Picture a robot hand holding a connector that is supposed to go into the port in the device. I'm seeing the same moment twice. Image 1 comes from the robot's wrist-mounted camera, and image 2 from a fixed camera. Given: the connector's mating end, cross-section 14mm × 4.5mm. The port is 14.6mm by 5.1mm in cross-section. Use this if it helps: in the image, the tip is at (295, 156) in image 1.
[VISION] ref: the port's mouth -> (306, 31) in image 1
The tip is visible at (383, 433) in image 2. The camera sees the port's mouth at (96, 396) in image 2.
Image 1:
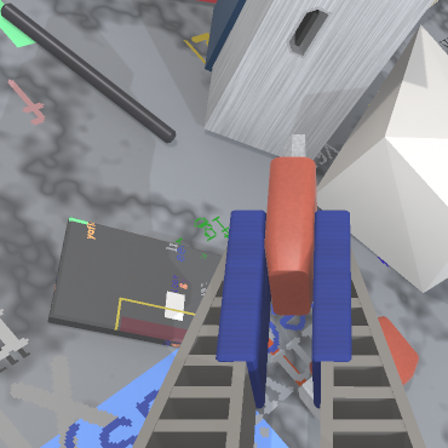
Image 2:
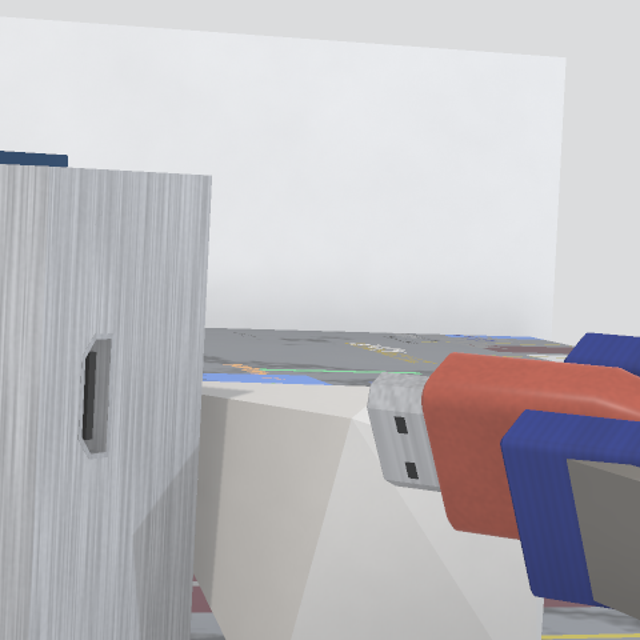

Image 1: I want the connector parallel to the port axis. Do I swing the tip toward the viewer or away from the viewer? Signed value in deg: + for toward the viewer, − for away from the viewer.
0
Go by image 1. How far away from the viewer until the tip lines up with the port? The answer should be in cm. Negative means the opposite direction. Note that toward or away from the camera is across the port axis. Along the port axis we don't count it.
0.05
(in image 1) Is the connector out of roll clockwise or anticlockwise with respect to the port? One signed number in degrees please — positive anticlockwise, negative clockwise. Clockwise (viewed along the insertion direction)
29
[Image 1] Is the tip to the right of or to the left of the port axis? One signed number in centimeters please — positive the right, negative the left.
-0.13
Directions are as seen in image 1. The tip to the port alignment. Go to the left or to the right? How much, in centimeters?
right, 0.13 cm
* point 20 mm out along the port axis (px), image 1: (304, 85)
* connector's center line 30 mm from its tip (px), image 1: (291, 269)
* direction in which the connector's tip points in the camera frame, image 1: [0.00, -0.83, 0.55]
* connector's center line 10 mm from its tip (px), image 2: (459, 442)
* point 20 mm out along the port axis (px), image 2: (224, 412)
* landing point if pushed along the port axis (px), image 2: (88, 397)
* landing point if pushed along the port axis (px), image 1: (301, 29)
